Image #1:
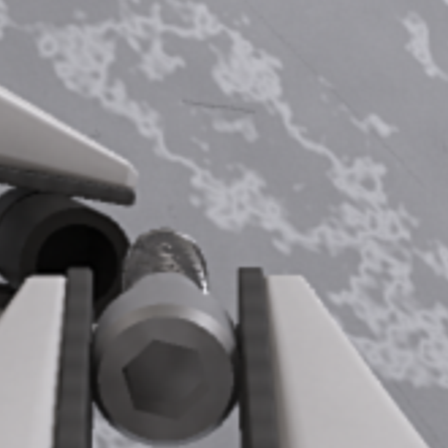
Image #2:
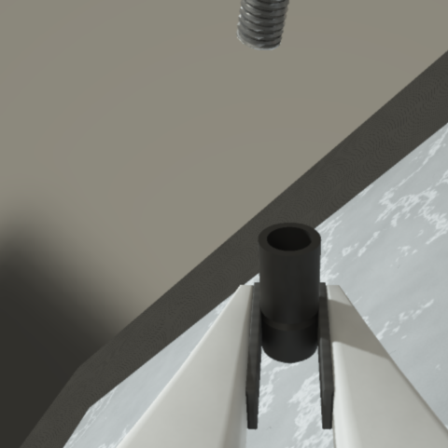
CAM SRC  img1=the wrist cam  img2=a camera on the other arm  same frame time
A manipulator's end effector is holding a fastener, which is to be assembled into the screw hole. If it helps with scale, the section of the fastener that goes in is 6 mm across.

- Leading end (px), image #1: [164, 266]
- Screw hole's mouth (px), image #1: [77, 265]
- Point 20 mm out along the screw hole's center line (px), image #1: [129, 299]
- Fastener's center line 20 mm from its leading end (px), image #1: [165, 363]
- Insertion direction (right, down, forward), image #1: [-0.25, -0.19, 0.95]
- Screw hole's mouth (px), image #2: [289, 238]
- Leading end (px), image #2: [258, 38]
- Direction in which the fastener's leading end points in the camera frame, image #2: [-0.20, 0.61, 0.77]
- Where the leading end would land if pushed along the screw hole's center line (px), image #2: [264, 241]
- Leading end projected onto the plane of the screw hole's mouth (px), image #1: [78, 219]
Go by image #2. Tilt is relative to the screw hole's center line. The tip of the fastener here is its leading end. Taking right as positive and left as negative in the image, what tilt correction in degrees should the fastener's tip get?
12°
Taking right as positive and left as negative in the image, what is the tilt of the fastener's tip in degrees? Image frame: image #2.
-12°
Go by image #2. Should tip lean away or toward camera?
toward
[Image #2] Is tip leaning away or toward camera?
away
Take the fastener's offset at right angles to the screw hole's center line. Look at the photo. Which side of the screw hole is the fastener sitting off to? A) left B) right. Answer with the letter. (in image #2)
A
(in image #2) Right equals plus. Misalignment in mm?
-4 mm
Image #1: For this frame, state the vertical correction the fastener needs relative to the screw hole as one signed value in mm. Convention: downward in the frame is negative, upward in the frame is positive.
-4 mm
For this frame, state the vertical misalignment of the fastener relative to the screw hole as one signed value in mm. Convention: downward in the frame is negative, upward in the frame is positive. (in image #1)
+4 mm
